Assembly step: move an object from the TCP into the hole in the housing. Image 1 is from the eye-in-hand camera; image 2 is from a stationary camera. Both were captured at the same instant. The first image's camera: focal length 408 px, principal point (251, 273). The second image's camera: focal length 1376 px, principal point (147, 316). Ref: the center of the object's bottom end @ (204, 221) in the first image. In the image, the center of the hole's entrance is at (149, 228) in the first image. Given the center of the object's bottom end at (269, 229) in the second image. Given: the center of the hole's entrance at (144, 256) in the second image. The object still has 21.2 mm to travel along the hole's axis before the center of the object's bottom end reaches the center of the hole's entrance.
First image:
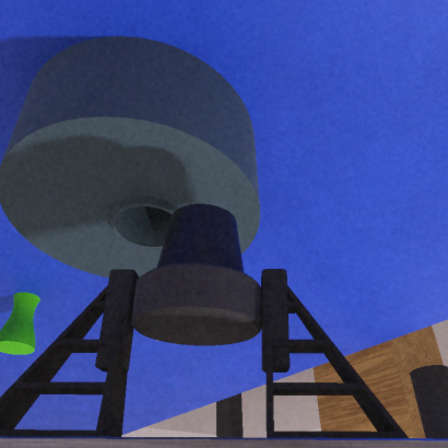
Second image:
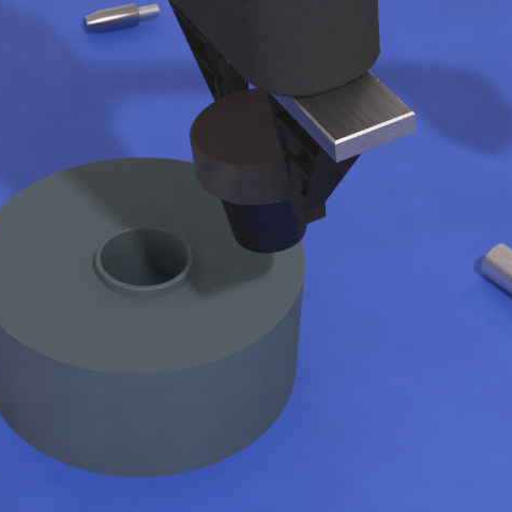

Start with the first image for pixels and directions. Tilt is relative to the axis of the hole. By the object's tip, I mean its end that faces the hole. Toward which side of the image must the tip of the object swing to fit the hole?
Left
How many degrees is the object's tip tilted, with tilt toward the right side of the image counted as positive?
2°
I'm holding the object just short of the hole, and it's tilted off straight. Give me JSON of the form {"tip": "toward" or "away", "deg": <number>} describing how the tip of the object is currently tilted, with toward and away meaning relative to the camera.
{"tip": "toward", "deg": 8}
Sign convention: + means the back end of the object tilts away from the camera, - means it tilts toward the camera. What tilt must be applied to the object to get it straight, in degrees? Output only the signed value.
-8
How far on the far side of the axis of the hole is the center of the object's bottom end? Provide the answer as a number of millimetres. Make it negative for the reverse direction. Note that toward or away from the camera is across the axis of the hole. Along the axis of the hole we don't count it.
-33.7
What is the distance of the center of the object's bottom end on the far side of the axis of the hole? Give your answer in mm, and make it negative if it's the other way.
-33.7
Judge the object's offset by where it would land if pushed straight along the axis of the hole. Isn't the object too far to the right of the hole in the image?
Yes
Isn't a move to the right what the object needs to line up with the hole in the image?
No
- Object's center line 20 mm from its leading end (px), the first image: (200, 277)
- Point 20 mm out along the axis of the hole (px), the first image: (145, 268)
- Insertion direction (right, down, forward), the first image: [-0.05, -0.85, 0.52]
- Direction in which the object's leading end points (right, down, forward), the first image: [0.01, -0.91, 0.41]
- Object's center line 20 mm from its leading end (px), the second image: (263, 174)
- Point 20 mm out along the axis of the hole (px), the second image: (143, 205)
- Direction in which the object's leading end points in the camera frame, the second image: [0.15, 0.73, 0.67]
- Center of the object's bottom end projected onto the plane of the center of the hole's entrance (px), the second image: (266, 284)
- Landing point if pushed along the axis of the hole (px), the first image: (204, 174)
